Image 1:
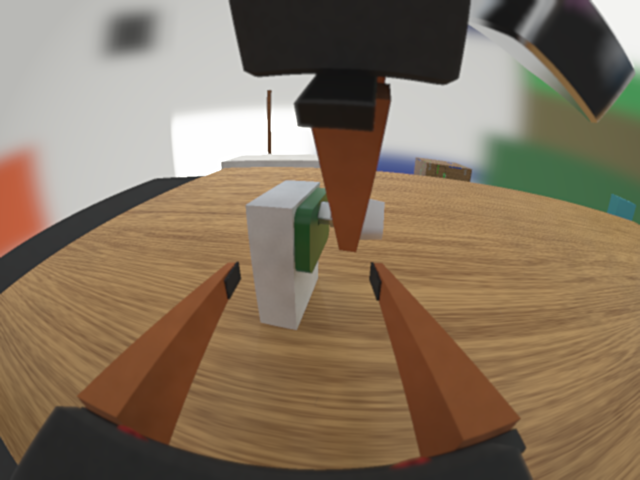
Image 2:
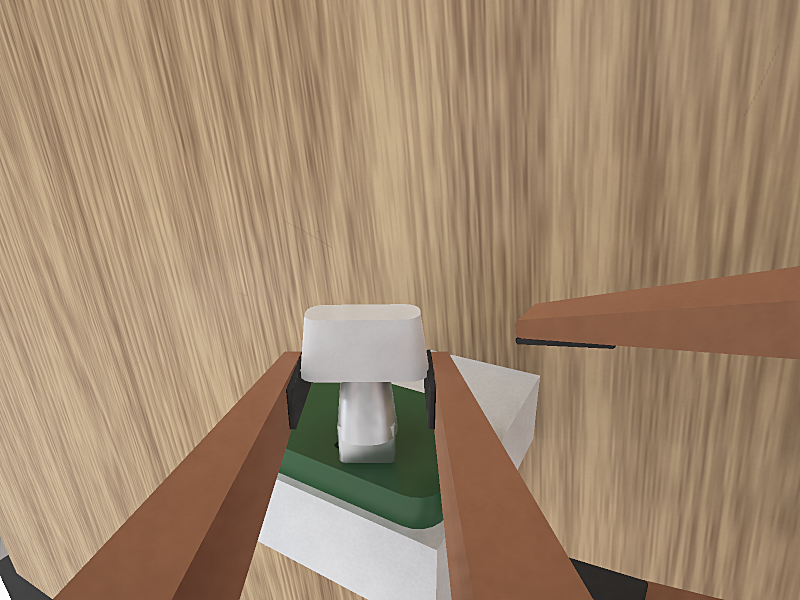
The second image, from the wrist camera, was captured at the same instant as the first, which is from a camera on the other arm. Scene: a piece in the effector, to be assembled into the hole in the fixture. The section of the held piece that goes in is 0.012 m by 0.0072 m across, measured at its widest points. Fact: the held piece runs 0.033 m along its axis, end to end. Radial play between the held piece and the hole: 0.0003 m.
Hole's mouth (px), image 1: (320, 216)
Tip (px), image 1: (320, 214)
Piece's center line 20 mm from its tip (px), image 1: (357, 217)
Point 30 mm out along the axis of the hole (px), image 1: (375, 222)
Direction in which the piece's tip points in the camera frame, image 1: [-0.98, -0.11, 0.18]
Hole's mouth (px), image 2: (365, 444)
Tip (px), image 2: (368, 452)
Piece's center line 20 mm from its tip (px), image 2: (365, 372)
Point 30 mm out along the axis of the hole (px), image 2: (359, 323)
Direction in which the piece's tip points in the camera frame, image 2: [0.01, 0.93, 0.37]
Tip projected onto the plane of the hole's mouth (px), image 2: (368, 454)
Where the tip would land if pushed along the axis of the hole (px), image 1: (319, 213)

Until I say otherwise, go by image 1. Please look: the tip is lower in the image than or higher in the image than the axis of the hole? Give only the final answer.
Higher

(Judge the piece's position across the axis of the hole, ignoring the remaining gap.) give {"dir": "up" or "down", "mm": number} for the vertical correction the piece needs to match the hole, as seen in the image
{"dir": "down", "mm": 1.4}

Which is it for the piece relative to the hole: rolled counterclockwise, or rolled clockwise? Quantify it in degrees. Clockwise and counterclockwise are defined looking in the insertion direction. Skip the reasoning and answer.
29° counterclockwise

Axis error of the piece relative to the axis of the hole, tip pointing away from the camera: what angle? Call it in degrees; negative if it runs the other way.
0

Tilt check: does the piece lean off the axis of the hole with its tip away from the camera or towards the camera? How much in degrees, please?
0°

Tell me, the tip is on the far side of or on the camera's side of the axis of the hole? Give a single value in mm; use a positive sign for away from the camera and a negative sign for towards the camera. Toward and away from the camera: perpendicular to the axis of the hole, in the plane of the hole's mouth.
-3.2
